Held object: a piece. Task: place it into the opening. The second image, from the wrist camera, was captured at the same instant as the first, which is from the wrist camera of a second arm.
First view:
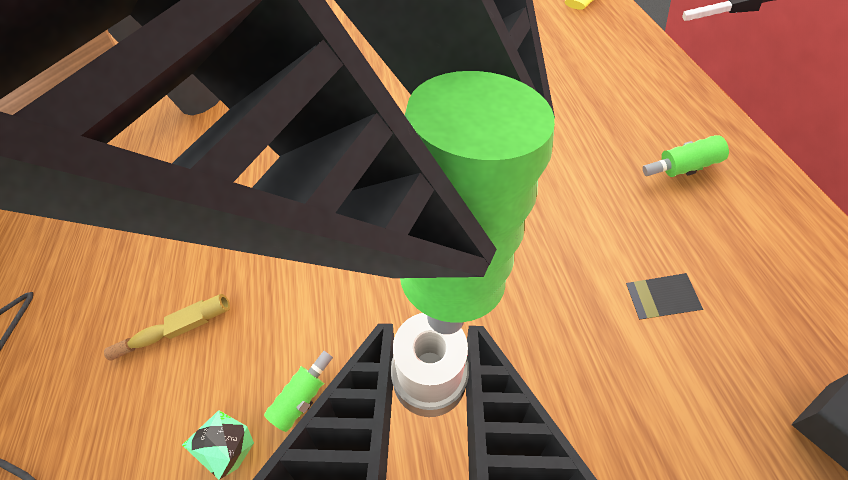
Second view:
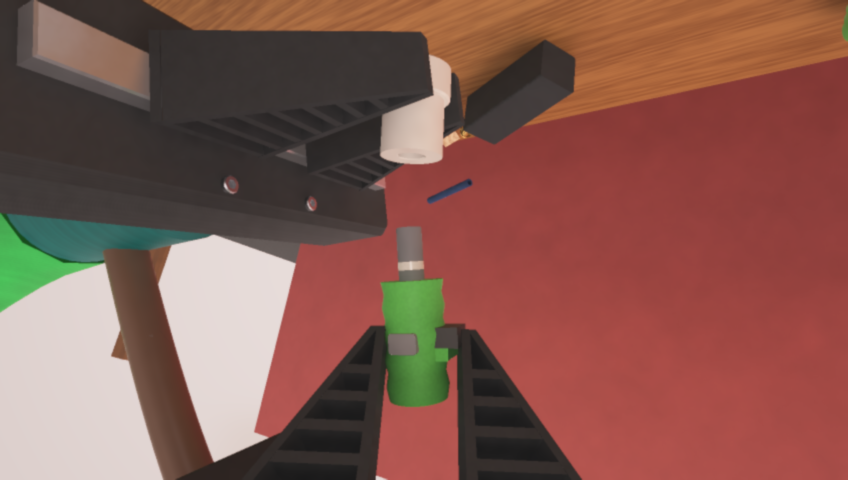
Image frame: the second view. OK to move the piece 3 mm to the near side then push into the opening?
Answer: Not yet. Tilt the piece's back end 6.0° left, pivoting on its tip. Then make that move, and push it straight in.
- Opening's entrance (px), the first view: x=430, y=346
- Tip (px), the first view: x=445, y=318
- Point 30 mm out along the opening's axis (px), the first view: x=431, y=282
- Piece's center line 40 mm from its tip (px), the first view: x=475, y=143
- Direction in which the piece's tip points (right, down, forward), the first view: [-0.05, 0.64, 0.77]
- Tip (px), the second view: x=408, y=227
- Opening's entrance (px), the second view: x=411, y=156
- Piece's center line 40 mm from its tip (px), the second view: x=417, y=380
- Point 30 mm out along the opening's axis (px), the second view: x=406, y=270
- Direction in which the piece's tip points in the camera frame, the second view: [-0.06, -1.00, 0.08]
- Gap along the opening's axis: 19 mm
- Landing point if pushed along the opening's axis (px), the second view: x=411, y=159
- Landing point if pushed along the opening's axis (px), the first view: x=442, y=352
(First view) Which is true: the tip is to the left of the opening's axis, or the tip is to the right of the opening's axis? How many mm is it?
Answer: Right, 3 mm
